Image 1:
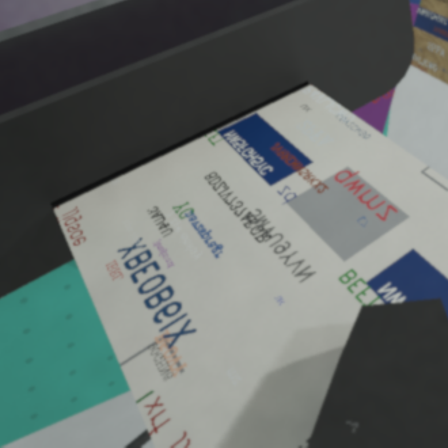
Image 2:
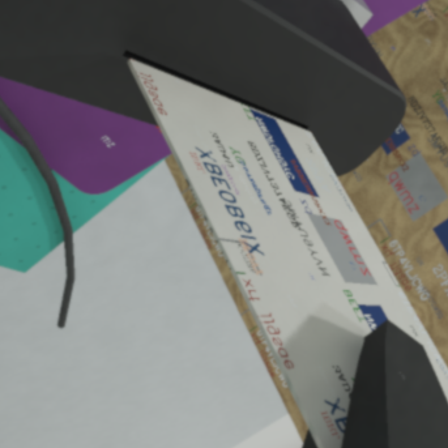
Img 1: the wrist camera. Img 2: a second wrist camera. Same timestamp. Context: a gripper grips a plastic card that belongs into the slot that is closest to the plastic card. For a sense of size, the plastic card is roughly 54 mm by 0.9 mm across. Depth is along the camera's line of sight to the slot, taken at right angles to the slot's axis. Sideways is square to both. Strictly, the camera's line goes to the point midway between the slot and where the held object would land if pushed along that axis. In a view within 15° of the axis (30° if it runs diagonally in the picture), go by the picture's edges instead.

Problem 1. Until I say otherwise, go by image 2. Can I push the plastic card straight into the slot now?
Yes. It's lined up and straight, so guide it straight in.

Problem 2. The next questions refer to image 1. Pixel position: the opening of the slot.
[194, 137]

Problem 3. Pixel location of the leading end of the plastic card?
[197, 141]

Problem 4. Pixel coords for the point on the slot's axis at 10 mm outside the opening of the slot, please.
[213, 158]

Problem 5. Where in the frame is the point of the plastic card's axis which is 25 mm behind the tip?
[250, 200]

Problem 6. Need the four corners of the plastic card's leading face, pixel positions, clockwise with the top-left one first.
[61, 204], [305, 87], [306, 90], [63, 208]

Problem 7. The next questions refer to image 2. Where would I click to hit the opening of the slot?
[231, 96]

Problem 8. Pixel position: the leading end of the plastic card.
[233, 102]

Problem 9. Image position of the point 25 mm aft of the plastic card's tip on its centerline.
[281, 189]

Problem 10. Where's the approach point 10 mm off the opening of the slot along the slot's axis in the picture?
[249, 130]

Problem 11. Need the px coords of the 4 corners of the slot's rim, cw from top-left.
[130, 51], [306, 125], [303, 129], [126, 57]

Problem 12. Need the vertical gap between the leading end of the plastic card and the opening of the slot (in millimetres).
1.7

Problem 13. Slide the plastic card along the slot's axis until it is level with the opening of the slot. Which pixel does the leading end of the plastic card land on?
[230, 96]

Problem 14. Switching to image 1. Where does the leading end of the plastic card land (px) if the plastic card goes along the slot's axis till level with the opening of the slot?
[194, 137]
